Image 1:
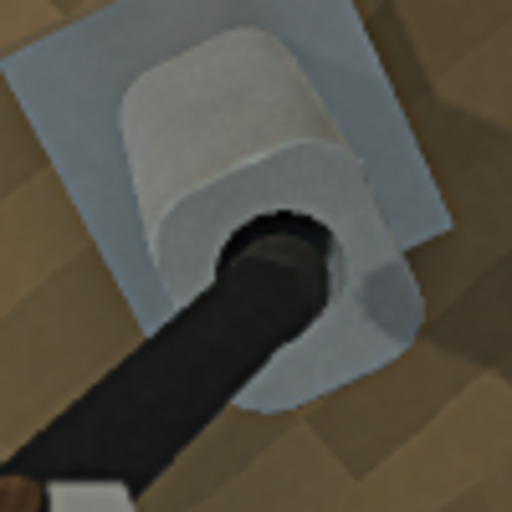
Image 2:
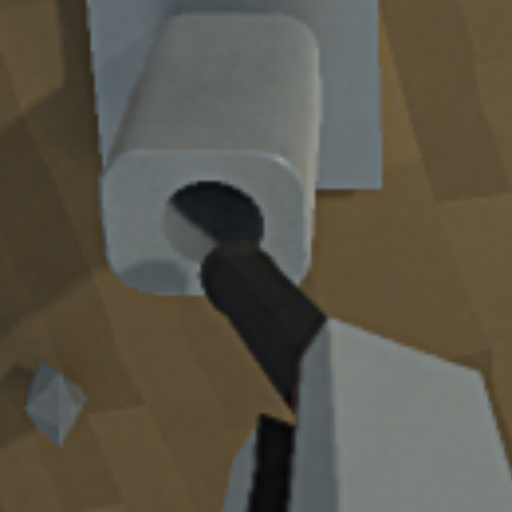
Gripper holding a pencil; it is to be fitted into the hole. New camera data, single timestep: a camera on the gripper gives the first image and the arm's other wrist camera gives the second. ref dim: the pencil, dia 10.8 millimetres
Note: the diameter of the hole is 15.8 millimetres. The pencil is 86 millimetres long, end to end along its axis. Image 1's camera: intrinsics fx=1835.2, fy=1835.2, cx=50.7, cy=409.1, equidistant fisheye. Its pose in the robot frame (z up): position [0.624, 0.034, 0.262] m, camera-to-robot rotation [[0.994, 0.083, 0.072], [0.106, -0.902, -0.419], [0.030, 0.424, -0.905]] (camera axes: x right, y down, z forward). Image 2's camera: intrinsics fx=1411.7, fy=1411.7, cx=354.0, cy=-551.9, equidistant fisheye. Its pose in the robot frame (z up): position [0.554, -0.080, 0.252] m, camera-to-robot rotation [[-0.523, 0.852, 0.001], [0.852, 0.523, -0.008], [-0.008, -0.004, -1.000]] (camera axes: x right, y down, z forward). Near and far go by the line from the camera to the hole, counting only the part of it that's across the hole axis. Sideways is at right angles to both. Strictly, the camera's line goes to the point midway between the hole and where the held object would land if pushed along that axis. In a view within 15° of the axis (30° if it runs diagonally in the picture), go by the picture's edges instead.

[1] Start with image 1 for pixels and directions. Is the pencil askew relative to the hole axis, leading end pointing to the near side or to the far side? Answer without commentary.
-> Far side
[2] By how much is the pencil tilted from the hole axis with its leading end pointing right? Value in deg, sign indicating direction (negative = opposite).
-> +22
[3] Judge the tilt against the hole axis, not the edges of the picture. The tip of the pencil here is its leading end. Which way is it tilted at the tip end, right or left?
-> right
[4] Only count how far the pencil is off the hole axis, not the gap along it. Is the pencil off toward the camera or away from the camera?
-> toward the camera
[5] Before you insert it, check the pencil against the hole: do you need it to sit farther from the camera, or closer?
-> Farther
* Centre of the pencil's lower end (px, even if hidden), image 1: (287, 278)
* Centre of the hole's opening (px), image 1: (281, 274)
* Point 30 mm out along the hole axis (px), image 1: (323, 378)
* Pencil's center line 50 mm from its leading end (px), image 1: (115, 443)
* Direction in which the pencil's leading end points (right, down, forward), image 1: [0.41, -0.35, 0.84]
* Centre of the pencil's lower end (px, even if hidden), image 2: (236, 274)
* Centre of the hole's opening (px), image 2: (212, 224)
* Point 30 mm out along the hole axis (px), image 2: (190, 334)
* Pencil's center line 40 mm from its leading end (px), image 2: (285, 334)
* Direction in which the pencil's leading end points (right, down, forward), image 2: [-0.22, 0.38, 0.90]
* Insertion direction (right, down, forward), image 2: [0.01, 0.00, 1.00]
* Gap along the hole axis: 13.1 mm
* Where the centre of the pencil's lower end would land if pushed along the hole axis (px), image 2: (243, 228)
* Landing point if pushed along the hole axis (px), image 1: (270, 238)
